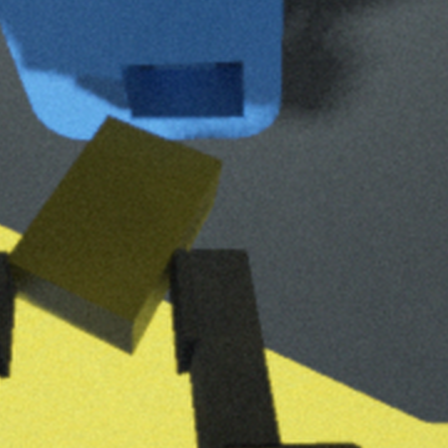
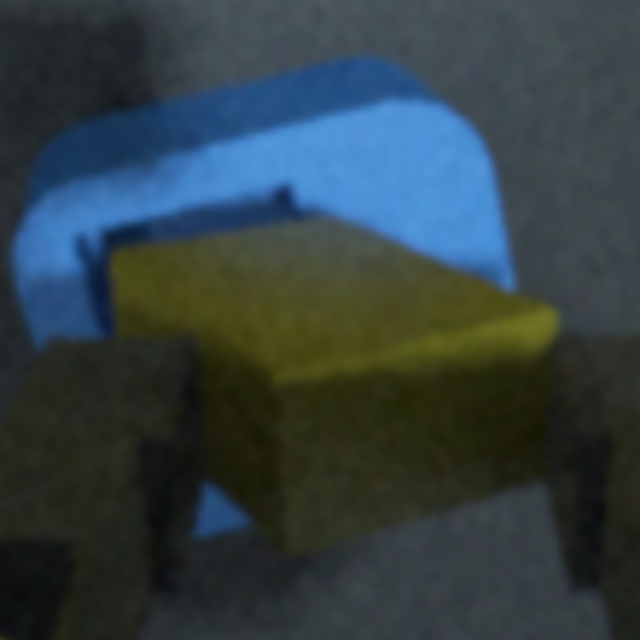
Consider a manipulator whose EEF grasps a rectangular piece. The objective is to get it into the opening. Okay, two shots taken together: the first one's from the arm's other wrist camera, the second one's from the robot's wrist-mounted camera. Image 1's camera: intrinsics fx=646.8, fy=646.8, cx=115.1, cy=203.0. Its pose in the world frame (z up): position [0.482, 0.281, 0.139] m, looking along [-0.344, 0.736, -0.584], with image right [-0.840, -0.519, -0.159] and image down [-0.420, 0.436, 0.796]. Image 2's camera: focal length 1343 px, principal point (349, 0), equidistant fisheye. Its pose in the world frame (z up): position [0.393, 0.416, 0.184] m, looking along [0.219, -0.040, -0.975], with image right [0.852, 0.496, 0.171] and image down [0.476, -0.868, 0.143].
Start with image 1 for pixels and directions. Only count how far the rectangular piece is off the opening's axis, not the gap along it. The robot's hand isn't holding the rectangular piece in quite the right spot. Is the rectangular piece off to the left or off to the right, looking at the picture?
It's off to the left.
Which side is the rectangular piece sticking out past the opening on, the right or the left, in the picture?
left
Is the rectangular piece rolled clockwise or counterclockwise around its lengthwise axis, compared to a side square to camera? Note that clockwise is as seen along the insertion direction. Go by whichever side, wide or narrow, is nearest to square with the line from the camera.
Counterclockwise
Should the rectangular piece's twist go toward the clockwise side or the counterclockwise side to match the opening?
counterclockwise
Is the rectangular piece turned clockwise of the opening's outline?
Yes.
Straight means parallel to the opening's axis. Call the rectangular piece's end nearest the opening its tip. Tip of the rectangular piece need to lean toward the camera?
No
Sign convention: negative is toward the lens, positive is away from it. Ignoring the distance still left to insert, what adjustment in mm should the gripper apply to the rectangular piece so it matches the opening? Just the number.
-3.1
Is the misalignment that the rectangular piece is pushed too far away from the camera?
Yes
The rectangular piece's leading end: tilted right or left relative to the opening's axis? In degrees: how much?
Right, 19°
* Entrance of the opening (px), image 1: (183, 93)
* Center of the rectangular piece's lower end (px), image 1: (162, 160)
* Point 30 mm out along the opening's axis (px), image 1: (168, 196)
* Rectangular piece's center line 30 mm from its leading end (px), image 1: (95, 269)
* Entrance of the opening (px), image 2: (198, 275)
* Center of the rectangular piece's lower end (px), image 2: (231, 304)
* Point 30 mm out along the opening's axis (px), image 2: (218, 375)
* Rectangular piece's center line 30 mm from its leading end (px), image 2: (368, 394)
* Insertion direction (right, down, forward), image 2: [-0.17, -0.14, 0.97]
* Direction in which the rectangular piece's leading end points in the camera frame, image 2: [-0.48, -0.07, 0.87]
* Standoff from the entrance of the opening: 18.4 mm
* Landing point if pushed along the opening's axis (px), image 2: (218, 250)
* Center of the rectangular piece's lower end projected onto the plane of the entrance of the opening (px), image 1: (171, 101)
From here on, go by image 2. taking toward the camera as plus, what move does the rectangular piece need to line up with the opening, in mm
-2.6 mm
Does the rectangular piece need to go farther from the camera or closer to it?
Farther from the camera, by 2.6 mm.
